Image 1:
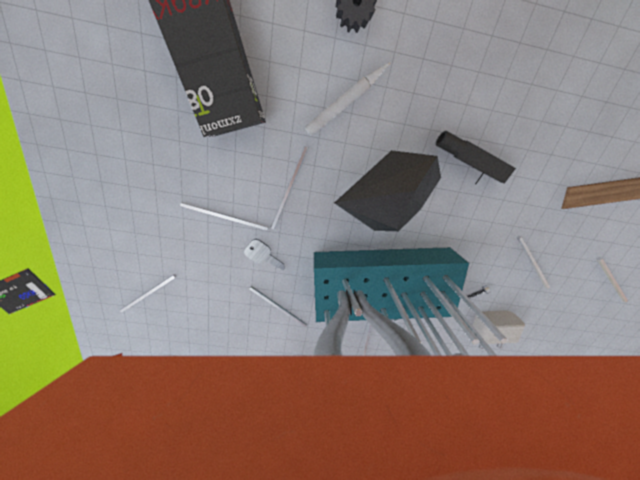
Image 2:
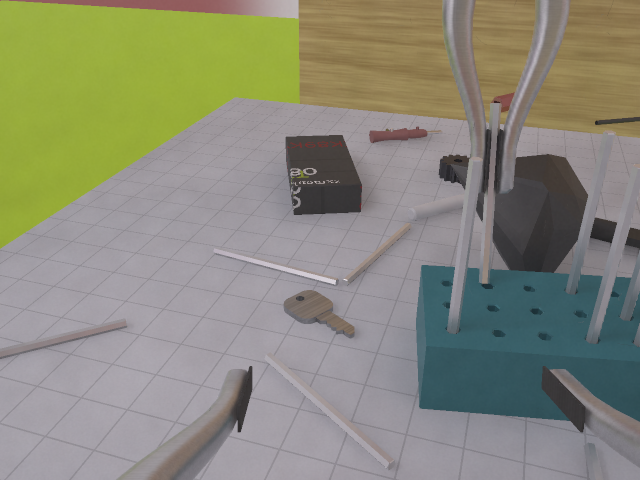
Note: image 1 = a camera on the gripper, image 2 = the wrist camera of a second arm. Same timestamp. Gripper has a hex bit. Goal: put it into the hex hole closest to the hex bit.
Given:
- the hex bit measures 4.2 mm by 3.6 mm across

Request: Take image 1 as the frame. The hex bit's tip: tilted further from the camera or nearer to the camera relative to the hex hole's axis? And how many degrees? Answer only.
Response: further, 20°

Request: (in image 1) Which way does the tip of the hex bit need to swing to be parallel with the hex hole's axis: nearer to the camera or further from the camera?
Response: nearer

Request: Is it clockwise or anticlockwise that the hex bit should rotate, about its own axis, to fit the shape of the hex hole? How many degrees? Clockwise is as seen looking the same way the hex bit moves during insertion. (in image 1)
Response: Unclear from this view: probably between 3° clockwise and 32° anticlockwise. I'd look again from closer, or from another side.

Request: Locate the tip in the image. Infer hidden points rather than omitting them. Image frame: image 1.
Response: (344, 281)

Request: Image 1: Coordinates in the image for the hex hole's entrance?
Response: (346, 281)

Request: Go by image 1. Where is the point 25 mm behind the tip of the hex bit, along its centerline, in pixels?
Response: (348, 289)

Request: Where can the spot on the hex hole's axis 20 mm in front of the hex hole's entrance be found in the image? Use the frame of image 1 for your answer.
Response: (350, 296)

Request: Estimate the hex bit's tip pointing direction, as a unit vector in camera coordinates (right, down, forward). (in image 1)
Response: [0.00, -0.06, 1.00]

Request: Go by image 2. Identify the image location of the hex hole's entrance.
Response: (488, 285)

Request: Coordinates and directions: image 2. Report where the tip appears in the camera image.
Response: (484, 283)

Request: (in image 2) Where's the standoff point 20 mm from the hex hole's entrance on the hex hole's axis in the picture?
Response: (495, 241)

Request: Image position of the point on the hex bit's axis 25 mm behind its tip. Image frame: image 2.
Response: (488, 220)

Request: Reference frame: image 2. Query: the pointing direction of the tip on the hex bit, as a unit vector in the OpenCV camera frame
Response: [-0.02, 0.99, 0.15]

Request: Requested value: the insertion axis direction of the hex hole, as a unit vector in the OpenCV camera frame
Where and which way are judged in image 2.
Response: [0.00, 0.87, 0.49]

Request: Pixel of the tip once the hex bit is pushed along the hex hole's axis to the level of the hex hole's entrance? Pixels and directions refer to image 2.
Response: (483, 284)

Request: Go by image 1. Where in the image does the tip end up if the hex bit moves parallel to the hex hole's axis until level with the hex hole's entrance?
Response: (344, 280)
